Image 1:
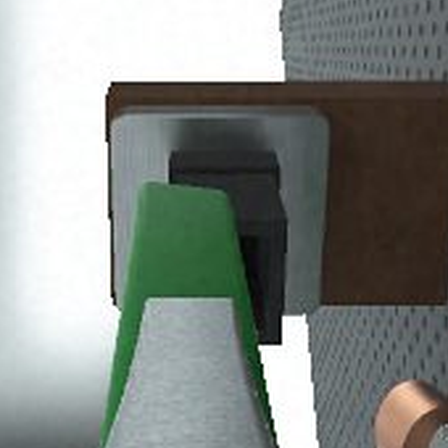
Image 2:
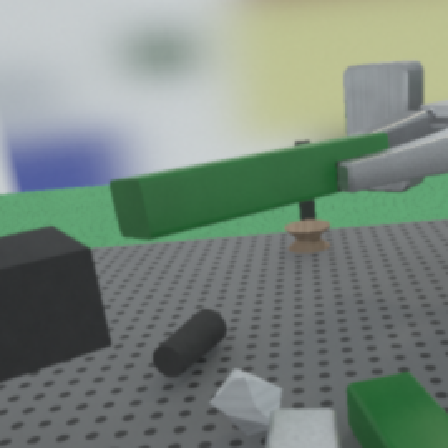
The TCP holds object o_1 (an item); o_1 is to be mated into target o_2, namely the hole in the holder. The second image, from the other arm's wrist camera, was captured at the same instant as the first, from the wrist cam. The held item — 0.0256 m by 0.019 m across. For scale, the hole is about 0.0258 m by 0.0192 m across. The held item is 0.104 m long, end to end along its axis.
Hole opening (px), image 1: [230, 285]
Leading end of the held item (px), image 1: [178, 244]
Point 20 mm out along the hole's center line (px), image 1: [234, 323]
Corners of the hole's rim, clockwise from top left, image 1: [191, 236], [271, 236], [267, 331], [190, 331]
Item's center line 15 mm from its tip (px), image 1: [178, 271]
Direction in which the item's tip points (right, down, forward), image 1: [-0.01, -0.31, 0.95]
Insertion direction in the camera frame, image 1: [0.00, -0.35, 0.94]
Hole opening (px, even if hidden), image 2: [81, 282]
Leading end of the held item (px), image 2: [129, 209]
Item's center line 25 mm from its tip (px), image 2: [198, 194]
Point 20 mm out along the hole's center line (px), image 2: [149, 264]
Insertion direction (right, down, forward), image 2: [-0.81, 0.28, -0.52]
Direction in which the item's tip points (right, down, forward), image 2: [-0.79, 0.28, -0.55]
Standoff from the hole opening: 24.4 mm
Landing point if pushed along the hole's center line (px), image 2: [50, 226]
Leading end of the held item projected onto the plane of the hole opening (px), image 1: [179, 204]
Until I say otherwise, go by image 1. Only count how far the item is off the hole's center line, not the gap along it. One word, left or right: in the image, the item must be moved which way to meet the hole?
right
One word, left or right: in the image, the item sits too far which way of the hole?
left
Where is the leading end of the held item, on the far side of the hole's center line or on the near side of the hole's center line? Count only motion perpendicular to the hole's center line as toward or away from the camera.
Near side
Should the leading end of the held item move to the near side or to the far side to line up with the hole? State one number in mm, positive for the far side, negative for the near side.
+21.7
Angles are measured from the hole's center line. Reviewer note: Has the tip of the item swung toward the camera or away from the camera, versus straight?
The tip has swung 2.2° away from the camera.
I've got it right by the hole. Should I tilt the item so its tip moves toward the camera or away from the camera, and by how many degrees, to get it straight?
Tip toward the camera, 2.2°
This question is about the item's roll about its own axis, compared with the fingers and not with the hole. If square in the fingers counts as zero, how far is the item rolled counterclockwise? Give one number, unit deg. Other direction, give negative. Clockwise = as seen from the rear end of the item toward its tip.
-7.3
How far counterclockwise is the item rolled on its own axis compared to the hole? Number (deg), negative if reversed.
-7.4
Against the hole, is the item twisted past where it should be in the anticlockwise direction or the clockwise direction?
clockwise
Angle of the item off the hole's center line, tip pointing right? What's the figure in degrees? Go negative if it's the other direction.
-0.6
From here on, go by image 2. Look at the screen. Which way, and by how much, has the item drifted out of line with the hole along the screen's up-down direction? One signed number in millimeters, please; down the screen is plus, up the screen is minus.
-17.4 mm
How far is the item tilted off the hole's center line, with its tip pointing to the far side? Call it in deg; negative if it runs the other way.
-2.3
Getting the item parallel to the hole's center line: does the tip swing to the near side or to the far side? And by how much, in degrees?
2.3° to the far side
